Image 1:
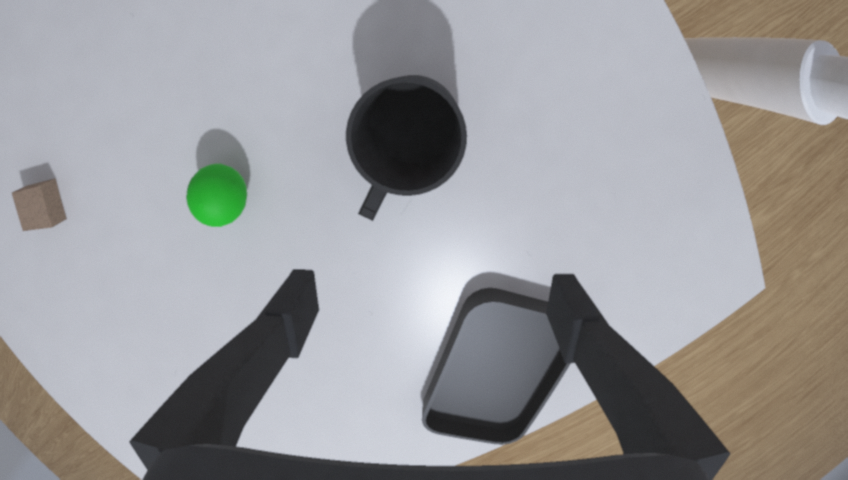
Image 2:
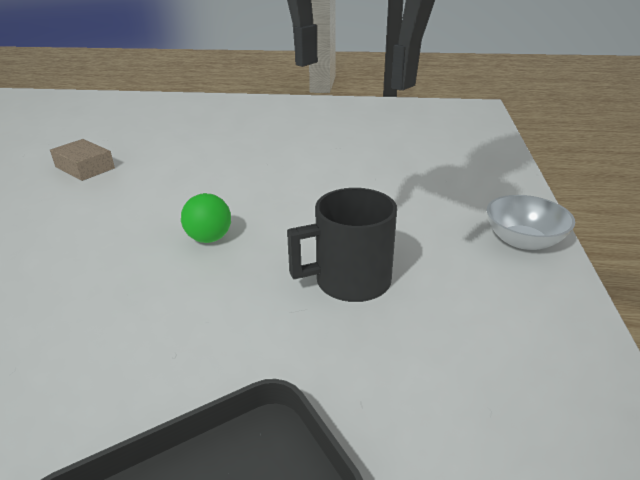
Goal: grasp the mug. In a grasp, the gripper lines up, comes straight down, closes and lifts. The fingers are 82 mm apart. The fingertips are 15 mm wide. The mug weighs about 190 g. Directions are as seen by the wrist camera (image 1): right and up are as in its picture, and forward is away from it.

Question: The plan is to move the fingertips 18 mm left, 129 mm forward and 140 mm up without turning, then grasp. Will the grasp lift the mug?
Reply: No.

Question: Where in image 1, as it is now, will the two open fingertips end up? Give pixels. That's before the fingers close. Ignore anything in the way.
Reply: (344, 66) and (461, 65)

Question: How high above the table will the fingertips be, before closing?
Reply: 38 mm
